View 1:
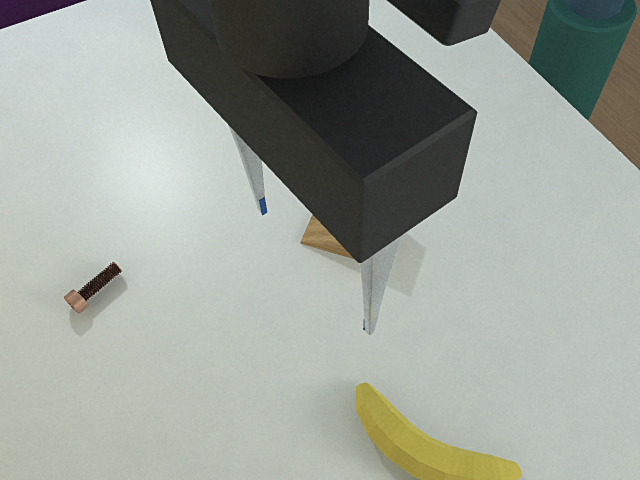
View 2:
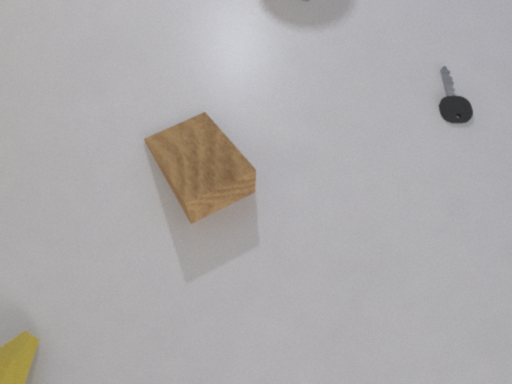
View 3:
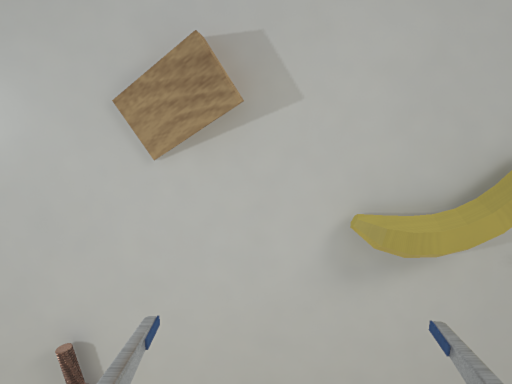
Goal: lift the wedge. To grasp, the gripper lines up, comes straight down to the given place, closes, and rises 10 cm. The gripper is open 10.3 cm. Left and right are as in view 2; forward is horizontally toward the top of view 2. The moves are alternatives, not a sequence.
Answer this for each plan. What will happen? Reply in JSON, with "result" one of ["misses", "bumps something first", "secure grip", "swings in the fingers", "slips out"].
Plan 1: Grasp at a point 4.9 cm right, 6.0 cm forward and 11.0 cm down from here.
{"result": "misses"}
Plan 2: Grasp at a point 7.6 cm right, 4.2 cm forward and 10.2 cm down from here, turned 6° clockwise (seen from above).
{"result": "slips out"}
